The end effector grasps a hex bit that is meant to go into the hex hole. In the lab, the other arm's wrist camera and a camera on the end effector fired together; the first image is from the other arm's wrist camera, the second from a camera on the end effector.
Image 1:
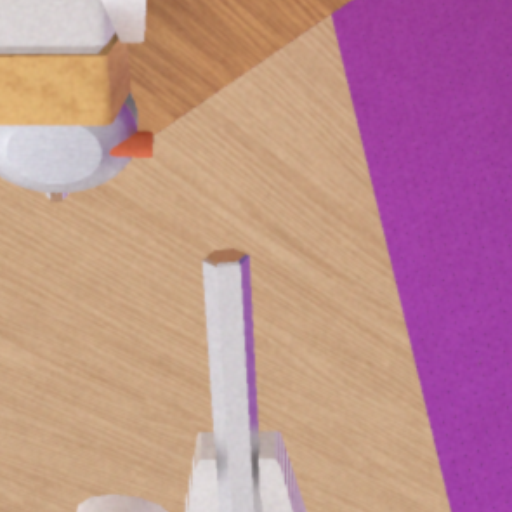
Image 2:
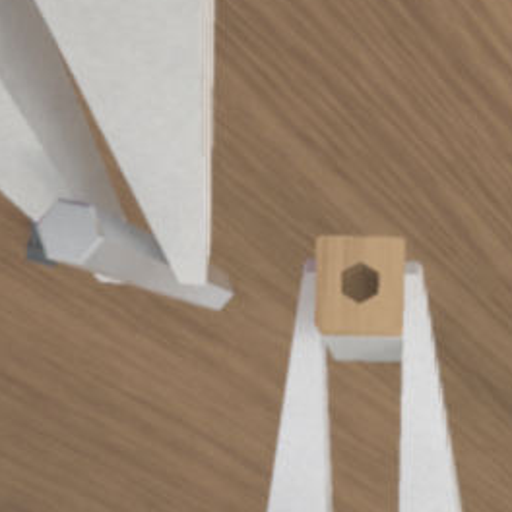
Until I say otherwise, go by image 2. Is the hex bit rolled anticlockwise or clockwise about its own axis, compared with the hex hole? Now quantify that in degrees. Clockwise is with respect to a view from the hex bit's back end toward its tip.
Anticlockwise, 20°
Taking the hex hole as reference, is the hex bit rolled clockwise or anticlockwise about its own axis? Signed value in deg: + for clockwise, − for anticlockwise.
-20
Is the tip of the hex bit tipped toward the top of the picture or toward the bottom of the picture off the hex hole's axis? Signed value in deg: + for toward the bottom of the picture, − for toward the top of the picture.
-5
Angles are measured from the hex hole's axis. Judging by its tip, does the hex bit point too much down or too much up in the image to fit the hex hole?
up
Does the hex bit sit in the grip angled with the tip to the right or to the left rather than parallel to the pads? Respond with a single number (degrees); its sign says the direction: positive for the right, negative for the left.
2
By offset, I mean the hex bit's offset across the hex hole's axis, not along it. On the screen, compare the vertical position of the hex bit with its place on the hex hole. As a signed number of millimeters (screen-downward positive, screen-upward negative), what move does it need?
-4.1 mm
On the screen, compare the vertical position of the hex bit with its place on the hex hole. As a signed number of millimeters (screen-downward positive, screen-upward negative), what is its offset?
+4.1 mm
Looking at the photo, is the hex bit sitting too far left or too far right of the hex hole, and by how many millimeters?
Too far left, 17.7 mm
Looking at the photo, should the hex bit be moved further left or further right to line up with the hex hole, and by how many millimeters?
Further right, 17.7 mm
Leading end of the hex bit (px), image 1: (225, 255)
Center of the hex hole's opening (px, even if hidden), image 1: (65, 105)
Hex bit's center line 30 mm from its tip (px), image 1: (239, 482)
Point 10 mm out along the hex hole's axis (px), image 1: (73, 188)
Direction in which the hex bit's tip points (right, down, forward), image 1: [-0.03, -0.96, -0.27]
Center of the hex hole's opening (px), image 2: (360, 282)
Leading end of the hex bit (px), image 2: (212, 290)
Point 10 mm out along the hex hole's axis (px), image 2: (357, 268)
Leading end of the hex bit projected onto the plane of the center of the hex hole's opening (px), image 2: (234, 310)
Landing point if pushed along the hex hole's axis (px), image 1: (221, 118)
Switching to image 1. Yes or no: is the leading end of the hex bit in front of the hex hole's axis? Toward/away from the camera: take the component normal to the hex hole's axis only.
Yes
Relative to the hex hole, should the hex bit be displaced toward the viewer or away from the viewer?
Away from the viewer
